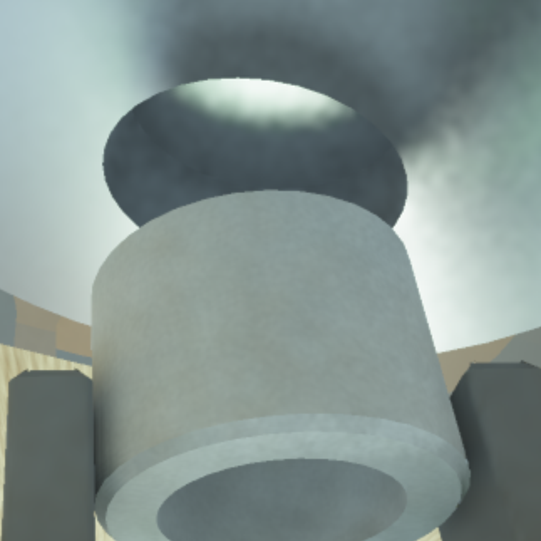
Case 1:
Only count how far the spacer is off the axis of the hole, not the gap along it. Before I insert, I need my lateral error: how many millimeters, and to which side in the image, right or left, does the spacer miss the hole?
2.0 mm, right
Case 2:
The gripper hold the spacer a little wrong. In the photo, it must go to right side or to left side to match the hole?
Left side
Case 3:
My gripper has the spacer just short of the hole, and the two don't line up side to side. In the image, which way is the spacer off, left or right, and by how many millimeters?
Right, 2.0 mm
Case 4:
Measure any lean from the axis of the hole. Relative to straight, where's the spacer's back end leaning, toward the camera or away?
It's leaning toward the camera.
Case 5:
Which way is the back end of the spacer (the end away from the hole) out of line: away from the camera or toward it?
Toward it
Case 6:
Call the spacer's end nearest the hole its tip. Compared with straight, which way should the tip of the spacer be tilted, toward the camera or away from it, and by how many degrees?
Toward the camera, 5°
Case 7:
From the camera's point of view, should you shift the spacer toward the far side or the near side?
The near side
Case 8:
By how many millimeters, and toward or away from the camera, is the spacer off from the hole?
2.6 mm away from the camera.
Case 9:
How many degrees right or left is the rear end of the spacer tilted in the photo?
13° right.
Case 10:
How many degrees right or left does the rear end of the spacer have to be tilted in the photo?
13° left.
